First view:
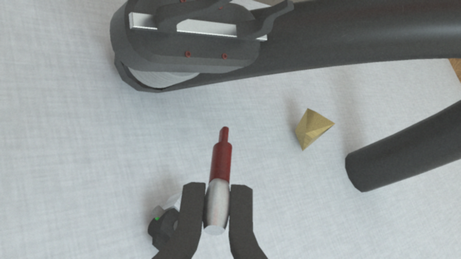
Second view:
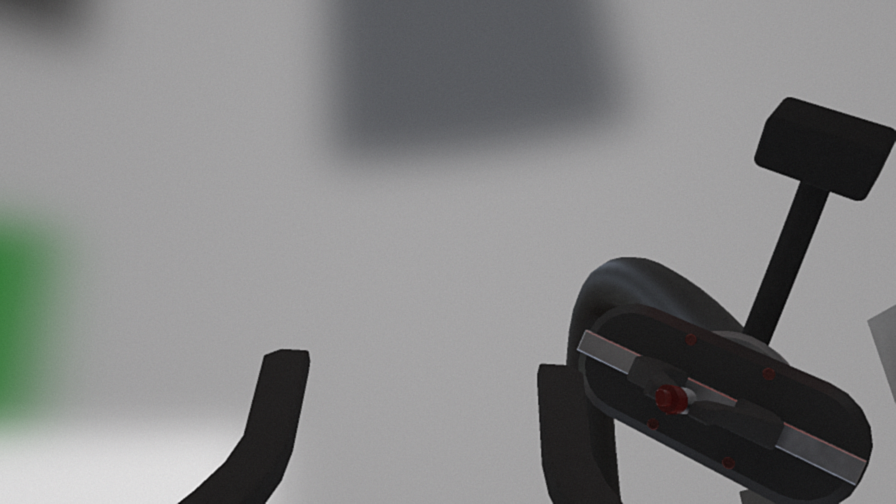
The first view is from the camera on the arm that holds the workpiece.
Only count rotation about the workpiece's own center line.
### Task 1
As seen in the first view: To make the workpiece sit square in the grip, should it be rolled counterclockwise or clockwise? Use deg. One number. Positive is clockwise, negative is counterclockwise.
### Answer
-26

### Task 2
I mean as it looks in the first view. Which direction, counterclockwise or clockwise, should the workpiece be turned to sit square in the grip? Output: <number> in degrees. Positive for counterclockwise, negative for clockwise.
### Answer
+26

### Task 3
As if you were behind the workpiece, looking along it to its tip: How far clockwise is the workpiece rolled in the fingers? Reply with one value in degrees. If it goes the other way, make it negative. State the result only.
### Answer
+26

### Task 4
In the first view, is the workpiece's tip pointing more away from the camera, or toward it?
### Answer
away
